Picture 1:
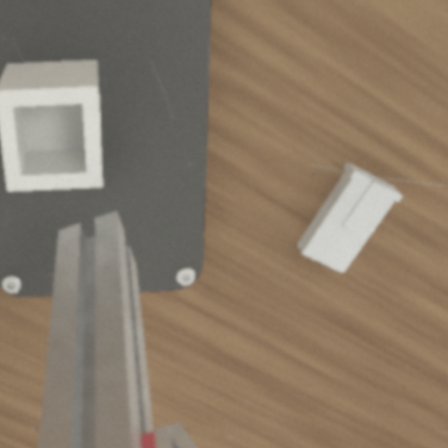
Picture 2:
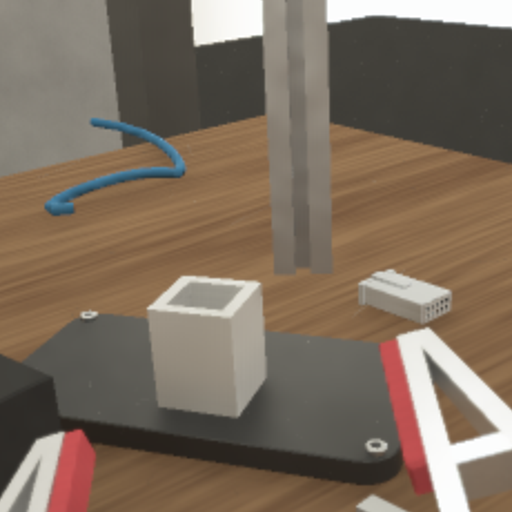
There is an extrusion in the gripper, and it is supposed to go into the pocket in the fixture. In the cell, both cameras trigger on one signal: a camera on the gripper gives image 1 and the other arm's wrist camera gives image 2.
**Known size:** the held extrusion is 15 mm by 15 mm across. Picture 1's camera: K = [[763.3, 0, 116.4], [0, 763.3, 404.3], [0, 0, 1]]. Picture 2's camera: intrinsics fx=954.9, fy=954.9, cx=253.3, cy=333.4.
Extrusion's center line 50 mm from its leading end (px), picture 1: (99,352)
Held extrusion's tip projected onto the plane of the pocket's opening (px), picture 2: (304,289)
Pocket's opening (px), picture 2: (205,295)
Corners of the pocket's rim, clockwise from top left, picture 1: (12,106), (82,103), (87,173), (20,176)
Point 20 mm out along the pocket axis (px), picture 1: (46,167)
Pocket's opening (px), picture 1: (50,140)
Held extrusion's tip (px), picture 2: (303,263)
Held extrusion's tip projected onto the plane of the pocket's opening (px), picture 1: (97,236)
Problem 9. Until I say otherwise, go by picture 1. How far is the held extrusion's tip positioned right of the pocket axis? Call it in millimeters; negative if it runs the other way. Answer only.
13
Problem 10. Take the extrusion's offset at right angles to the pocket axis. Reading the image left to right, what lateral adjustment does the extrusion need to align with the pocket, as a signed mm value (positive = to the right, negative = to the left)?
-13 mm
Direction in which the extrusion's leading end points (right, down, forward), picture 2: [0.05, 0.90, 0.43]
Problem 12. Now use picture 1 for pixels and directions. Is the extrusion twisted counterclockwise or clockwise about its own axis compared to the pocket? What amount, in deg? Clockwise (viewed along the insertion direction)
Counterclockwise, 16.8°
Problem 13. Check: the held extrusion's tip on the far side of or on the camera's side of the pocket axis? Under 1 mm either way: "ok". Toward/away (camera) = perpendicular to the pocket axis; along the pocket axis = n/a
Far side
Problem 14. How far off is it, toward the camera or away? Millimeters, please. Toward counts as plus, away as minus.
-23 mm
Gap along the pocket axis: 7 mm
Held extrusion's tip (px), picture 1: (98,247)
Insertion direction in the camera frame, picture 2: [0.05, 0.90, 0.43]
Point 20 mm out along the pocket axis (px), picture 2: (199,224)
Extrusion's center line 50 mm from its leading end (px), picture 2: (297,71)
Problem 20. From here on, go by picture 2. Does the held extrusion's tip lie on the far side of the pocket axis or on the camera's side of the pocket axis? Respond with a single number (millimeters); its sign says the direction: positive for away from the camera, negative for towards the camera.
0
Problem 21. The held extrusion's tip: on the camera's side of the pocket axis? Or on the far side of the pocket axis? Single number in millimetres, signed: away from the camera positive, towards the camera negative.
0
